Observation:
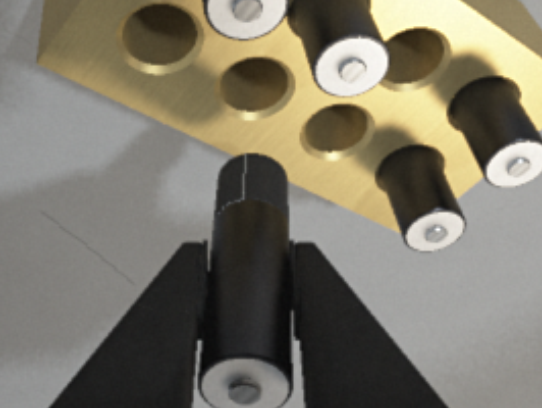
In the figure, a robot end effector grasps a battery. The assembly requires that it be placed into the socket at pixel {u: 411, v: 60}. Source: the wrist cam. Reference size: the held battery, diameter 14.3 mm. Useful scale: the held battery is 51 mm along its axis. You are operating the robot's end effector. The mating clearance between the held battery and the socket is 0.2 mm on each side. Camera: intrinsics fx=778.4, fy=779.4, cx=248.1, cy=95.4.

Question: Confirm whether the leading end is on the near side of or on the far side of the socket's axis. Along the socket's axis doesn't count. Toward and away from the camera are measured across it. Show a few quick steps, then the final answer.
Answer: Leading end at (252, 180), socket at (411, 60)
Gap along the axis ≈ 16.2 mm
Pushed straight in, it lands at (242, 127)
Its miss has a component of 11.0 px to the far side
Scale that way ≈ 3.48 px/mm
Offset = 11.0 / 3.48 = 3.2 mm
So: Far side
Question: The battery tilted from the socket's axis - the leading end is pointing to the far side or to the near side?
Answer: Far side
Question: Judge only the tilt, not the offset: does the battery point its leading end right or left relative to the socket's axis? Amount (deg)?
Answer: 6 degrees right
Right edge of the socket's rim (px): (445, 49)
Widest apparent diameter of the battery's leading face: 70 px
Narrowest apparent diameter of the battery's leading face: 56 px
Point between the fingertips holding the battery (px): (248, 256)
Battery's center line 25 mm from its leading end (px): (249, 268)
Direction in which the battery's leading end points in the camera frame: [0.03, -0.52, 0.85]
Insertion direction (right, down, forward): [-0.13, -0.63, 0.76]
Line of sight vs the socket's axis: 42 degrees
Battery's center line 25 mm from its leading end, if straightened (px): (272, 281)
